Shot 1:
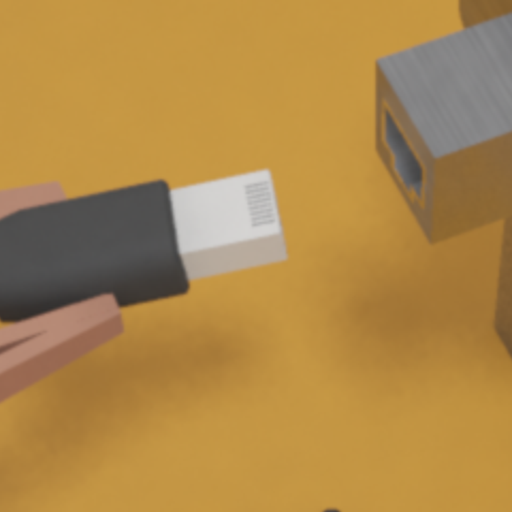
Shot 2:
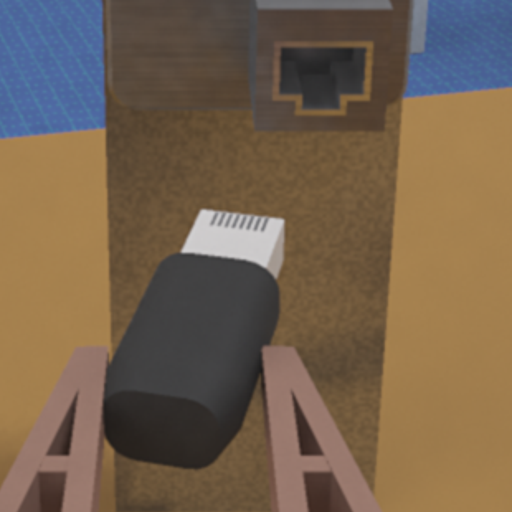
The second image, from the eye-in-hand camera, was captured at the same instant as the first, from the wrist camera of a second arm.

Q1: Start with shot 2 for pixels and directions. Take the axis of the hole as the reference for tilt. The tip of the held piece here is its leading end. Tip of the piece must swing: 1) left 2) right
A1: 1
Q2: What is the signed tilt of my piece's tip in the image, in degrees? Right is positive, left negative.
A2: 15°
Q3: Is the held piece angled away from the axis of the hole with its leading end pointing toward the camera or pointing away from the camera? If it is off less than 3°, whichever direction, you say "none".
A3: Toward
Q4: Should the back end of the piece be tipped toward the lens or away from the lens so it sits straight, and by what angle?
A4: Toward the lens, 4°
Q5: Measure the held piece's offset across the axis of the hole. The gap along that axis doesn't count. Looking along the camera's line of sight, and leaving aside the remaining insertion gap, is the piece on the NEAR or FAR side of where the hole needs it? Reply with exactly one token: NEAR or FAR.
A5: FAR
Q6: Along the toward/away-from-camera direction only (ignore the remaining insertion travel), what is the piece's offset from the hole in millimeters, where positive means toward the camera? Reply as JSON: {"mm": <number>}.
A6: {"mm": -16}
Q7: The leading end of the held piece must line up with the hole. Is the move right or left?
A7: Right
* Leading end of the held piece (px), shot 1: [278, 214]
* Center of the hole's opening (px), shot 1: [403, 153]
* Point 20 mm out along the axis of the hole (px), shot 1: [268, 201]
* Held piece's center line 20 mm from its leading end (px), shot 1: [144, 242]
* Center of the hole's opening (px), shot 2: [322, 71]
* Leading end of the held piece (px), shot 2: [242, 234]
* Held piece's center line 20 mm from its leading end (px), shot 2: [208, 315]
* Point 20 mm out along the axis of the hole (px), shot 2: [335, 122]
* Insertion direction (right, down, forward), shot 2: [0.00, -0.45, 0.89]
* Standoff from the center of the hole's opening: 14 mm
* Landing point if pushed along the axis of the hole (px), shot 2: [239, 191]
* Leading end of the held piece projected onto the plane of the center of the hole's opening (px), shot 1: [369, 182]
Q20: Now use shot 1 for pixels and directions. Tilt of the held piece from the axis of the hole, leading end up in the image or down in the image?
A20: Down
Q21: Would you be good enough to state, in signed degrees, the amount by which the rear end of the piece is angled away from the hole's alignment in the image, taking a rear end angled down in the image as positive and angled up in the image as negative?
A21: -7°
